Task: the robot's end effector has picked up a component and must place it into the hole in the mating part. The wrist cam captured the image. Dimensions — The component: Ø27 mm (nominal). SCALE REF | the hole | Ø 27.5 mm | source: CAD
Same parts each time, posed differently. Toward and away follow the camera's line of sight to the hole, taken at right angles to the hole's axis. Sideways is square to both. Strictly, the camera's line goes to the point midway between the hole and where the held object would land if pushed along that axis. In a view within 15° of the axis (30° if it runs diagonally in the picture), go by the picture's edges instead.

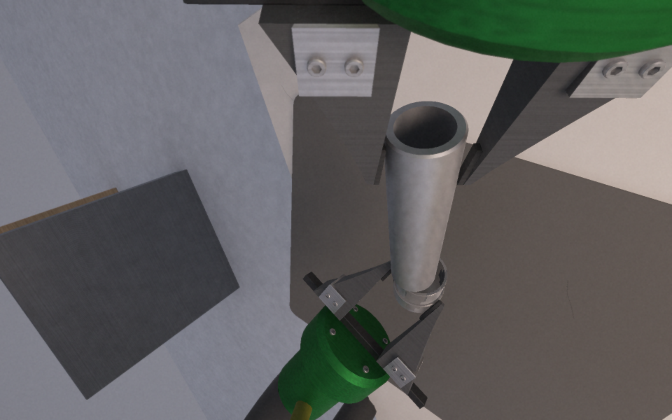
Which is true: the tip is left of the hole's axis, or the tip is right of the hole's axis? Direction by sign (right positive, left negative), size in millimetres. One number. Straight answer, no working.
-5.2
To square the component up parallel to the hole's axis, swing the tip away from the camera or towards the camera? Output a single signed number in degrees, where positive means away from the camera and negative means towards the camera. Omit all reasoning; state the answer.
2
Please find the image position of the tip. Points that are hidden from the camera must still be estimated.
(413, 270)
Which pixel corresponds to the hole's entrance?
(421, 271)
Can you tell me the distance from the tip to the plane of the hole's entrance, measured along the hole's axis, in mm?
1.9

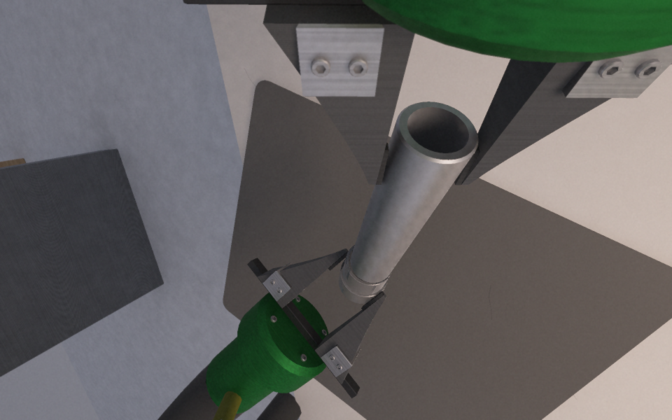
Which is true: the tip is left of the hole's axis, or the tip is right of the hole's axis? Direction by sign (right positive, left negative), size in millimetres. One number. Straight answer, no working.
1.1
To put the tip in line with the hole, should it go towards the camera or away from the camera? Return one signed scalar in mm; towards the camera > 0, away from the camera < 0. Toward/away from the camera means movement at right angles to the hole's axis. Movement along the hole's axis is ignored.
-1.6
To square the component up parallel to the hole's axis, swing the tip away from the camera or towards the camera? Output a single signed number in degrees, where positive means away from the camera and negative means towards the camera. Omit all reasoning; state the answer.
-2
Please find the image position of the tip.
(371, 262)
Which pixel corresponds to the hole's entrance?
(369, 262)
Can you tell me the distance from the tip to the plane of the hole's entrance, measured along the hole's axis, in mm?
4.6

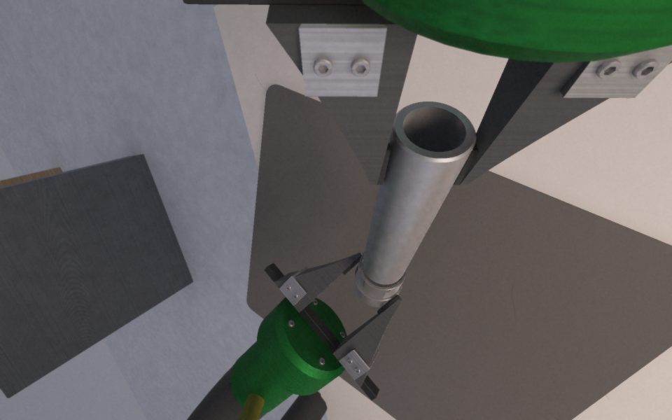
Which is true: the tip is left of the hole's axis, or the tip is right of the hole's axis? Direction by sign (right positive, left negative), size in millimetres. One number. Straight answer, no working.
0.0
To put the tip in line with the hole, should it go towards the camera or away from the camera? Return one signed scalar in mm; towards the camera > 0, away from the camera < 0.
0.0
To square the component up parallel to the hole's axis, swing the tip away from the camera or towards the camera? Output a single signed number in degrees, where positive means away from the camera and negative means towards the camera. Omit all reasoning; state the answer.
0
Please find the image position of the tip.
(383, 264)
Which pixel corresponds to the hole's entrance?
(382, 266)
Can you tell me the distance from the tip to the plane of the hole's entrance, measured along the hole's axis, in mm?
4.4

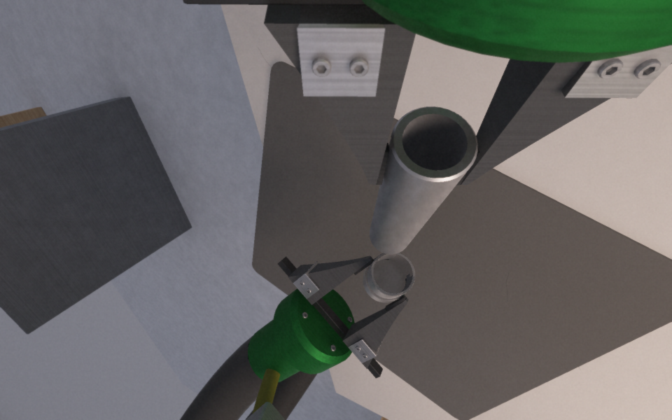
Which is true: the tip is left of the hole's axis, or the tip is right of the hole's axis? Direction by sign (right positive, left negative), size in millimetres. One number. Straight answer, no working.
-4.4
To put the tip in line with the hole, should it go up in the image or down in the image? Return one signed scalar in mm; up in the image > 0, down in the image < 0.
-22.5
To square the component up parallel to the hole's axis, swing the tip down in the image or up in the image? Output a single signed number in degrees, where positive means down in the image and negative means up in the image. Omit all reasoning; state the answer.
2
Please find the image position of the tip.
(389, 234)
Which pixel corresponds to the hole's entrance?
(393, 273)
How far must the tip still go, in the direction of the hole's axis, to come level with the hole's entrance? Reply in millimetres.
Can't tell exactly when looking along the axis: roughly 8 to 32 mm. A side view would settle it.

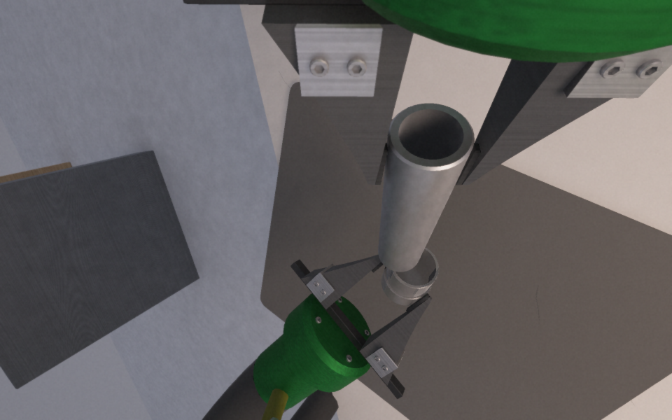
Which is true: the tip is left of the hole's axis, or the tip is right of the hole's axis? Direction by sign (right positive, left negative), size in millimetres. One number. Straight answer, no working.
-12.5
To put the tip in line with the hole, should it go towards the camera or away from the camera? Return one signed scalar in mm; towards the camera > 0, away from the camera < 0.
1.1
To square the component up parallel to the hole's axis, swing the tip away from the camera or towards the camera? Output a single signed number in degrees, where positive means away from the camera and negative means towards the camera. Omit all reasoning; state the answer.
-7
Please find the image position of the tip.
(399, 251)
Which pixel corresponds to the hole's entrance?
(414, 264)
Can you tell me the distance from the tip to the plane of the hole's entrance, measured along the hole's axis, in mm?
4.3

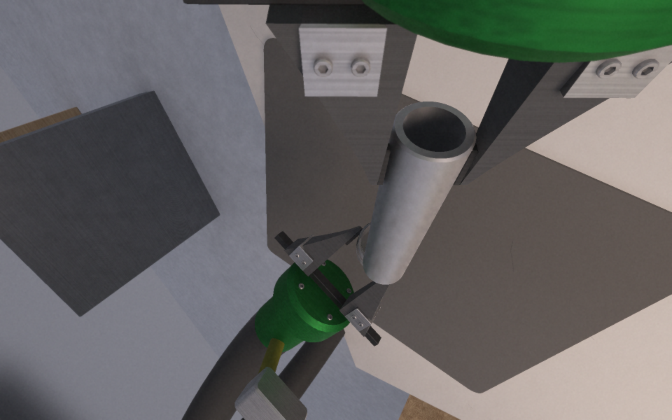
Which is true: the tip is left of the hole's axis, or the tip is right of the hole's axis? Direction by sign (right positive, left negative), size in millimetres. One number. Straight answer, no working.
0.3
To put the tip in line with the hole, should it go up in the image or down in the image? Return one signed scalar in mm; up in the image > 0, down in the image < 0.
17.5
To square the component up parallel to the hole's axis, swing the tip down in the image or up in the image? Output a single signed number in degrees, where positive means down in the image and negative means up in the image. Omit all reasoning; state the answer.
-13
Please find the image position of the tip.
(383, 264)
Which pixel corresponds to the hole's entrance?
(380, 241)
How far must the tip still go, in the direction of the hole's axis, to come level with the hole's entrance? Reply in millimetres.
Can't tell exactly when looking along the axis: roughly 3 to 27 mm. A side view would settle it.
